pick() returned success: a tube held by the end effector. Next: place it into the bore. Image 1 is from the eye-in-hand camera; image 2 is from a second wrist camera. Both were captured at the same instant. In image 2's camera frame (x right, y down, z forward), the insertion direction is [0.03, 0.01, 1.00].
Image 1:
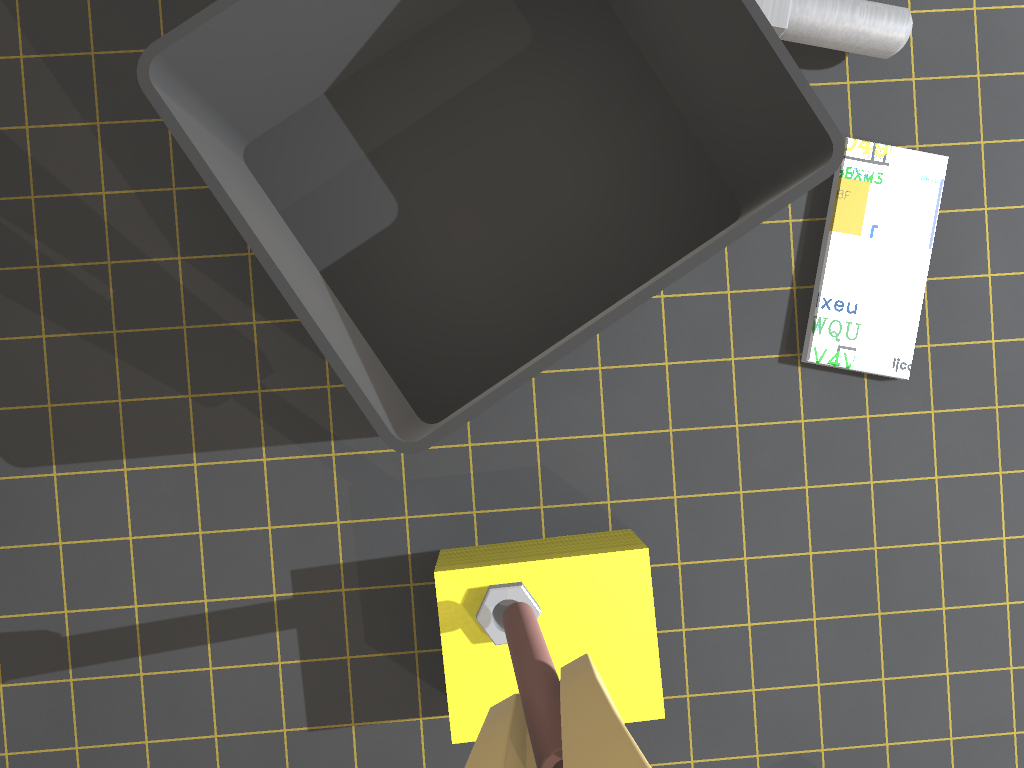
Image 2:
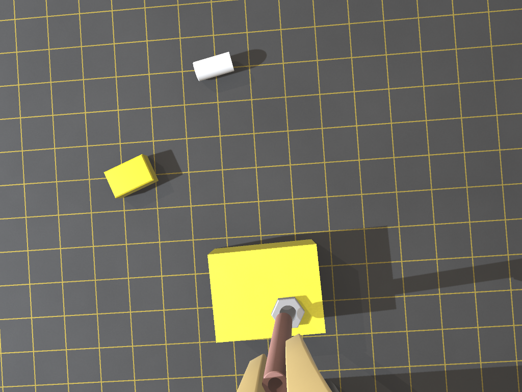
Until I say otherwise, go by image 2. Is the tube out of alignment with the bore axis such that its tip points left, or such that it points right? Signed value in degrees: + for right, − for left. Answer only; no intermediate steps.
4
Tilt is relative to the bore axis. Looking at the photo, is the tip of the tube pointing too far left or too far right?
It's pointing too far right.
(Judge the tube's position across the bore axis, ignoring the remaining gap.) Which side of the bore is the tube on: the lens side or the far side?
the far side
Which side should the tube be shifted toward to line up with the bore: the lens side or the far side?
the lens side
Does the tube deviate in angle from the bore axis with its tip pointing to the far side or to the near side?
Far side
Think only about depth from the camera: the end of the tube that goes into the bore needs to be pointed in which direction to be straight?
Toward the camera
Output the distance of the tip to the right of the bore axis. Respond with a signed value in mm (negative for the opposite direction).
-2.6
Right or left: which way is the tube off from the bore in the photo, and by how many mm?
Left, 2.6 mm
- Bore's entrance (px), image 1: [508, 616]
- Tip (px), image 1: [518, 618]
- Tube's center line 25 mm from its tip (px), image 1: [533, 666]
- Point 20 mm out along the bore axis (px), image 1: [511, 648]
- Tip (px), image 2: [283, 321]
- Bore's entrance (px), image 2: [288, 313]
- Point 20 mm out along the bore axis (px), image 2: [290, 329]
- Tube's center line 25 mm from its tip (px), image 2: [281, 341]
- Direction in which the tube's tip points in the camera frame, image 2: [0.11, 0.05, 0.99]
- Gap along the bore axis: 5.8 mm
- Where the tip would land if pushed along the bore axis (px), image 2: [283, 317]
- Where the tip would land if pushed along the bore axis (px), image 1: [517, 609]
